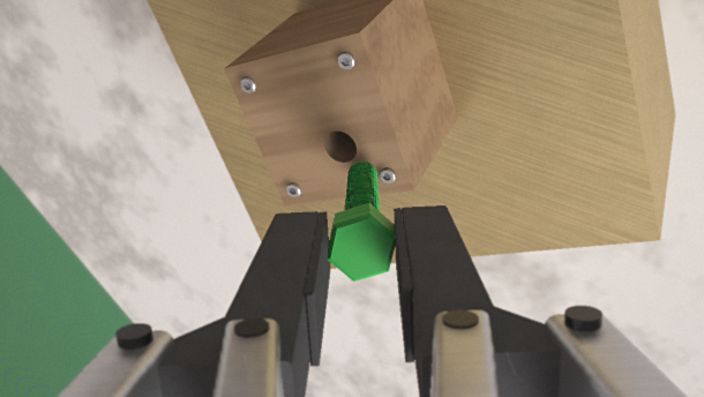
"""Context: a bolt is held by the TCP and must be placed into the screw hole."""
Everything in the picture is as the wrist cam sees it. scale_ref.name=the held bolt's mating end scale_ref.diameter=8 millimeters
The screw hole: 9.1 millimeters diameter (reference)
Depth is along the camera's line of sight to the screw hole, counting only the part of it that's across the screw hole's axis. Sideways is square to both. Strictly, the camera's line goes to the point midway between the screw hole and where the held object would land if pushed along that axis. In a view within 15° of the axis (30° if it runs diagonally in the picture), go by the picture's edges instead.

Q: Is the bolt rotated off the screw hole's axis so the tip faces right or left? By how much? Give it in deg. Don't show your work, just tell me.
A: 8° left
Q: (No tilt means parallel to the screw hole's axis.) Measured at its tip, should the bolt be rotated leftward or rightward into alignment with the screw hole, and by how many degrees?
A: Rightward, 8°
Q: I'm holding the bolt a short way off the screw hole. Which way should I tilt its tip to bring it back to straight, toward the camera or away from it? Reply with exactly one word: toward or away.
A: toward
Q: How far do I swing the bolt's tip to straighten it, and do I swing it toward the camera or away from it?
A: 25°, toward the camera
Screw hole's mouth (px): (340, 146)
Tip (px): (362, 175)
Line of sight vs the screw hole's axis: 36°
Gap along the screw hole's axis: 2.9 mm
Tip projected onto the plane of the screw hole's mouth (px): (366, 170)
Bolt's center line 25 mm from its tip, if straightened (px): (325, 227)
